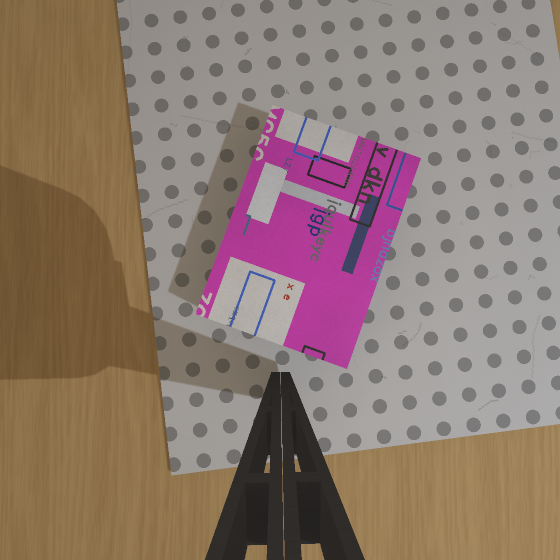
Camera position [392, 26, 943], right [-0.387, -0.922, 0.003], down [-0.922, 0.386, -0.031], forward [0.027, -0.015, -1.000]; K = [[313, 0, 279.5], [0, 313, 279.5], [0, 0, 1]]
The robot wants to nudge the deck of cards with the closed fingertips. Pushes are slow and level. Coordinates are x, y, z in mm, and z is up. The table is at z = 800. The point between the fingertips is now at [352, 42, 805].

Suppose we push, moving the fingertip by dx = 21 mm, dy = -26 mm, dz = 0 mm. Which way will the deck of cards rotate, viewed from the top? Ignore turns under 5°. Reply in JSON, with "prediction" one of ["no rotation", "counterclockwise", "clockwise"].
{"prediction": "counterclockwise"}
